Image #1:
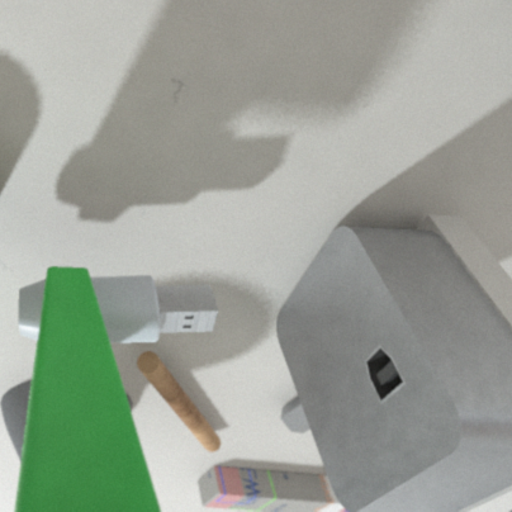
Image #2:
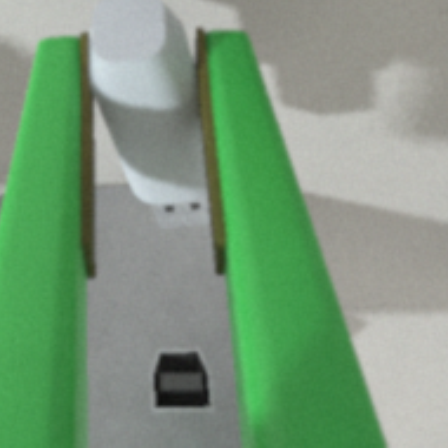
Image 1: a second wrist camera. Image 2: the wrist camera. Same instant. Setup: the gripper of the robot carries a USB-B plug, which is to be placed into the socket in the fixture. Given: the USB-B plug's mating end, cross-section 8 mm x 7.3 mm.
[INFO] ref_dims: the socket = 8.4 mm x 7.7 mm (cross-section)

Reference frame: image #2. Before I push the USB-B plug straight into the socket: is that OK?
No. Swing the USB-B plug's rear end 8° to the right, pivoting on its tip. Shift the USB-B plug 2.4 mm to the left and 12.0 mm toward the viewer. Then slide it straight in.
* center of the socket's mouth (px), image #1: [382, 372]
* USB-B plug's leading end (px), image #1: [211, 306]
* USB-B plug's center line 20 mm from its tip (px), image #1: [117, 308]
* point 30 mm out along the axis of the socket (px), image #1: [233, 365]
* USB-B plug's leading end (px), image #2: [186, 201]
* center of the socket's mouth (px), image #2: [180, 379]
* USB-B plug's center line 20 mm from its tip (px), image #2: [161, 126]
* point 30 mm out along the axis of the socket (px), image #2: [174, 297]
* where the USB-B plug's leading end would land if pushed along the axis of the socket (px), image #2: [191, 297]
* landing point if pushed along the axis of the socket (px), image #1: [361, 313]

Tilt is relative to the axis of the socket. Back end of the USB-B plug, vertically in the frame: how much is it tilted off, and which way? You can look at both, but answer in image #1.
4°, down

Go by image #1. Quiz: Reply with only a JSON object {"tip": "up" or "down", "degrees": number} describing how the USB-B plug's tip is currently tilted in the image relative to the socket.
{"tip": "up", "degrees": 4}
